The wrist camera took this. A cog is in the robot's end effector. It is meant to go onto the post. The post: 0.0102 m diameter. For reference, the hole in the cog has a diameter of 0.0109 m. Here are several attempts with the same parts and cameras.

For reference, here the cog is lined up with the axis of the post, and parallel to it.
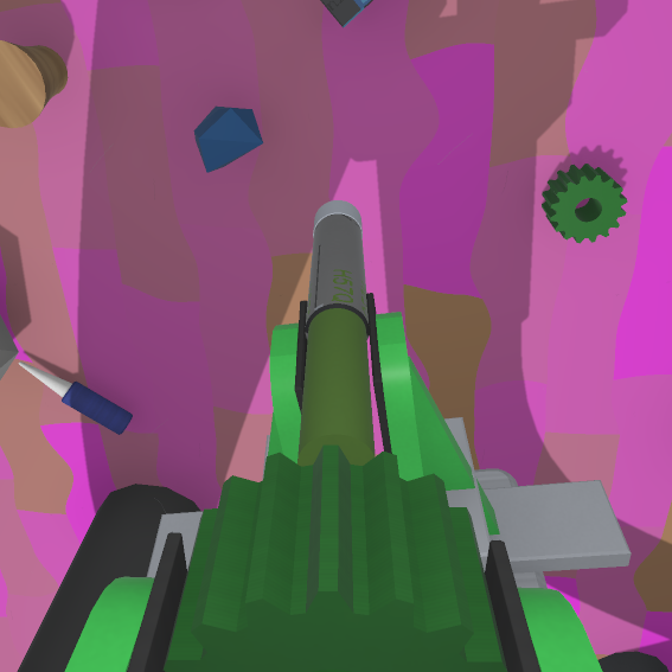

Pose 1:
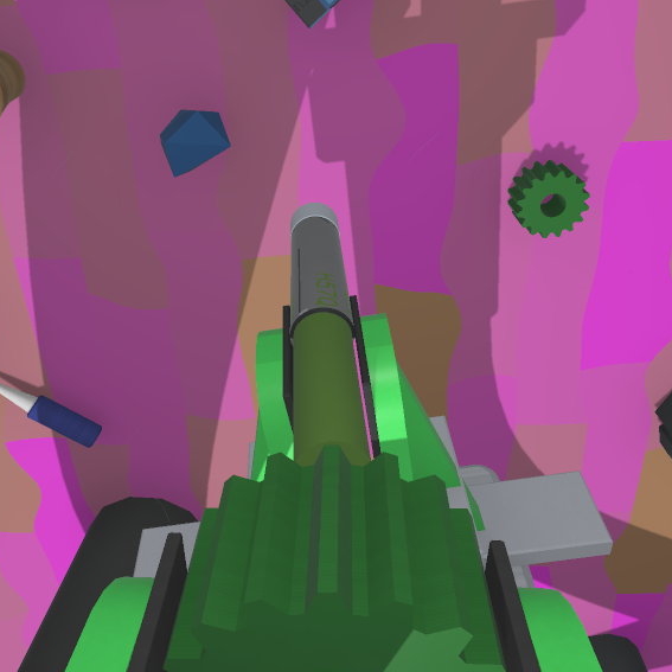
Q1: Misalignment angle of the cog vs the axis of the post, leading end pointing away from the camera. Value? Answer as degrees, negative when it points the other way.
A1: 0
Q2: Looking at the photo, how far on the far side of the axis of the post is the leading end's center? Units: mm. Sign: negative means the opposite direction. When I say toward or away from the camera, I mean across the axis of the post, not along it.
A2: 0.0

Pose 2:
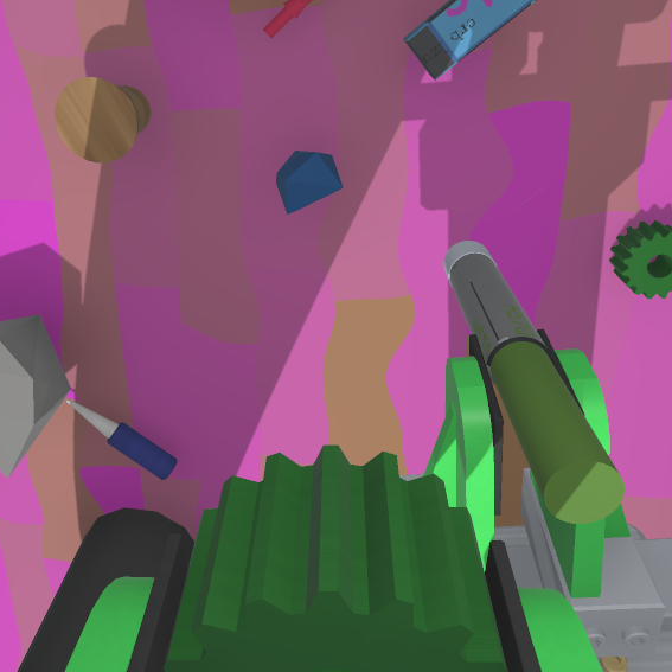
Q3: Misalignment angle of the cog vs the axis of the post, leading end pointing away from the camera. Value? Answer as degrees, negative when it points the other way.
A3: -5
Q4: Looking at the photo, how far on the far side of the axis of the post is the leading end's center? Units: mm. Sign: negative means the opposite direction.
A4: -10.4

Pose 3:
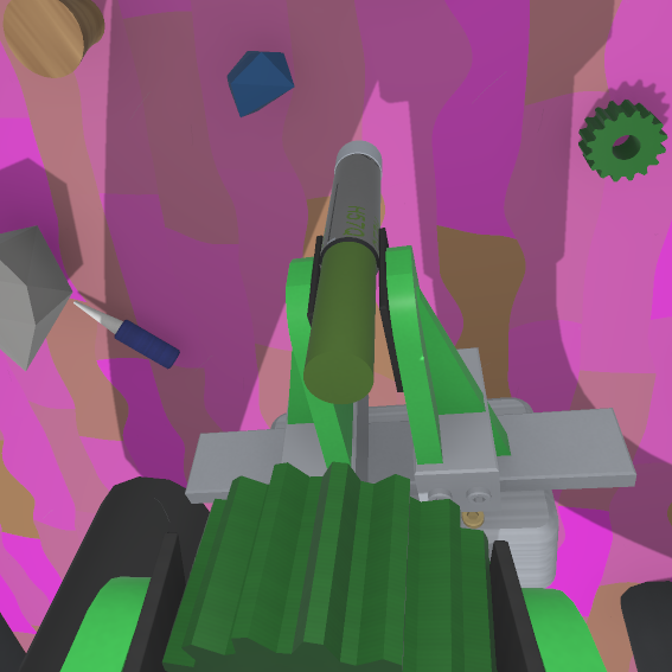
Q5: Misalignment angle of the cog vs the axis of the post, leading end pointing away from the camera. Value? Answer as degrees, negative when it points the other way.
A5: -6
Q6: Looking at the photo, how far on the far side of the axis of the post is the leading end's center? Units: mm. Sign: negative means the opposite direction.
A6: 1.5

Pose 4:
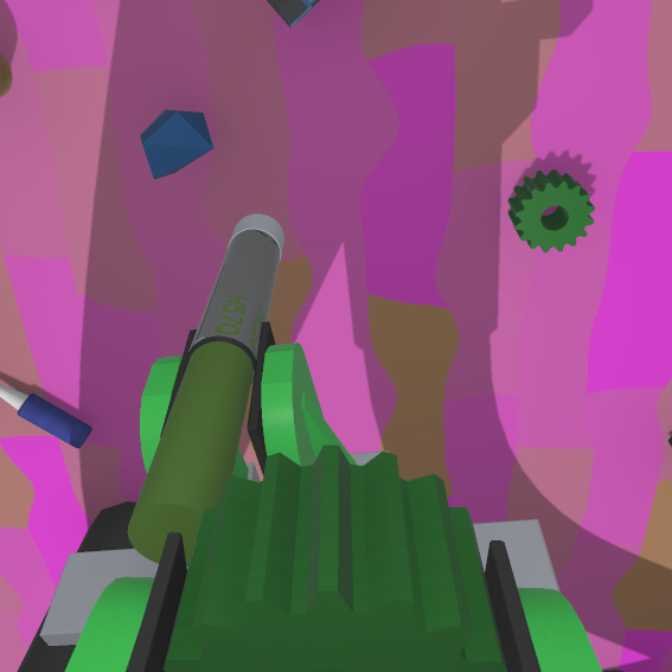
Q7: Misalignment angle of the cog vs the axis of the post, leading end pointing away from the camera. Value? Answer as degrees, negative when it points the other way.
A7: 0
